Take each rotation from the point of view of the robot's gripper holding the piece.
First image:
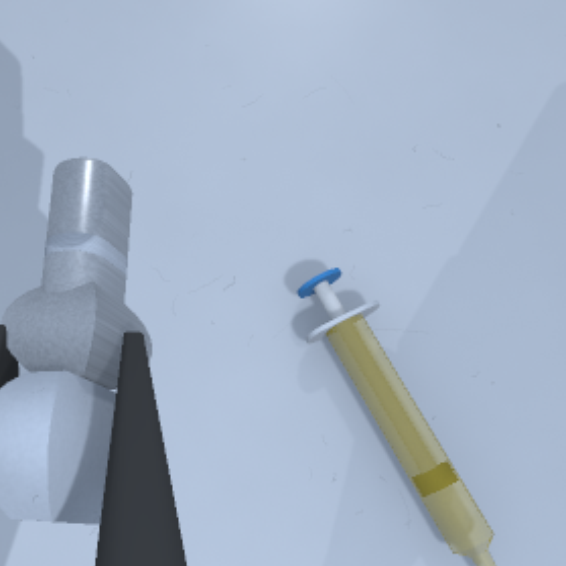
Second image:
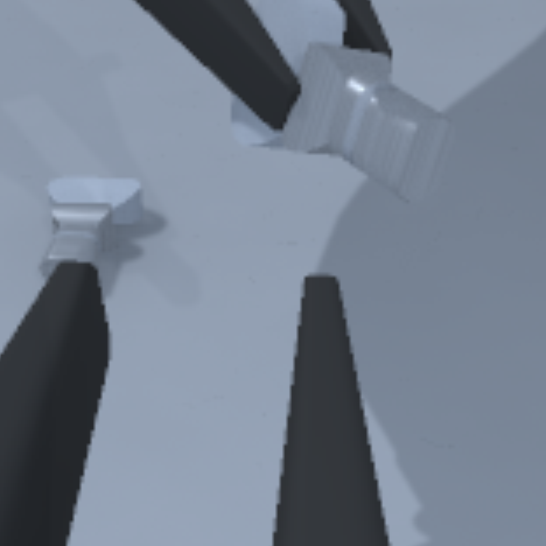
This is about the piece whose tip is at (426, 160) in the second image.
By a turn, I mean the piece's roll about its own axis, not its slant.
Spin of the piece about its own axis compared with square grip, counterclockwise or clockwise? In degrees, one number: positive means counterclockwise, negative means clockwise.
+23
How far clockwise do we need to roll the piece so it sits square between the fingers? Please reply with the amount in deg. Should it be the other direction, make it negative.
+23
